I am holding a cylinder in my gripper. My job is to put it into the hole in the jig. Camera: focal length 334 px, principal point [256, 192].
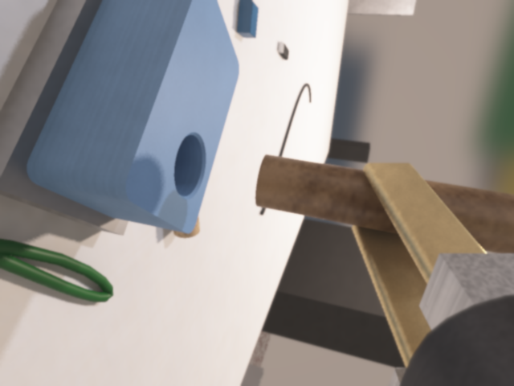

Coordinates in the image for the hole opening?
[191, 166]
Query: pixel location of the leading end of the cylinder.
[262, 180]
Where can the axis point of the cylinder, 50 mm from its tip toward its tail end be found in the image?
[391, 203]
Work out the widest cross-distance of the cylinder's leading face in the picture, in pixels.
53 px
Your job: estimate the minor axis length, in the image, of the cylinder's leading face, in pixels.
10 px
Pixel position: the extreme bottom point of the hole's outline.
[187, 196]
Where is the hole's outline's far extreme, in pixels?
[204, 168]
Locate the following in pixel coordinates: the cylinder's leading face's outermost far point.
[266, 181]
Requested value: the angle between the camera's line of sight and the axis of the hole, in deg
64°
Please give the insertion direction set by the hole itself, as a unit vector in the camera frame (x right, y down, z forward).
[-0.95, -0.16, 0.25]
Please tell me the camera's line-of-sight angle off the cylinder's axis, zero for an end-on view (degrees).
79°
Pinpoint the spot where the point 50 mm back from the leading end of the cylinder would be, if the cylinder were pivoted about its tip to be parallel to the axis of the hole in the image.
[393, 200]
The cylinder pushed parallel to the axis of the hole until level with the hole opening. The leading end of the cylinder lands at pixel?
[194, 170]
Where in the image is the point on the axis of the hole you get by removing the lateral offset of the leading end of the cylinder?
[260, 176]
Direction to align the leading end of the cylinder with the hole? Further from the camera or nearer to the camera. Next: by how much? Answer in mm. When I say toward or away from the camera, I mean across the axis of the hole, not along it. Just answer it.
Nearer, 3.4 mm
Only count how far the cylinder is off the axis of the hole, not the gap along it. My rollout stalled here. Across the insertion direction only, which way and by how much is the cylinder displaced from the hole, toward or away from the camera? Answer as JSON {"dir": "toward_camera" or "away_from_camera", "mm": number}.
{"dir": "away_from_camera", "mm": 3.4}
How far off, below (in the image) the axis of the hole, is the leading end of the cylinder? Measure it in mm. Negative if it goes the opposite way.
1.3
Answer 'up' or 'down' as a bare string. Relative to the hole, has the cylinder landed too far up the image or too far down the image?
down
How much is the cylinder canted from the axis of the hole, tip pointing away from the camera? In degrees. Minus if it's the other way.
-3
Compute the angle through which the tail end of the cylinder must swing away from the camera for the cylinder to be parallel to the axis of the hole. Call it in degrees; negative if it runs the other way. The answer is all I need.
-3
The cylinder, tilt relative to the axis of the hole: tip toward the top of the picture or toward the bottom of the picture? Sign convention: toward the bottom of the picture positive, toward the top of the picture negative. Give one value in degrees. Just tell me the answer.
-1
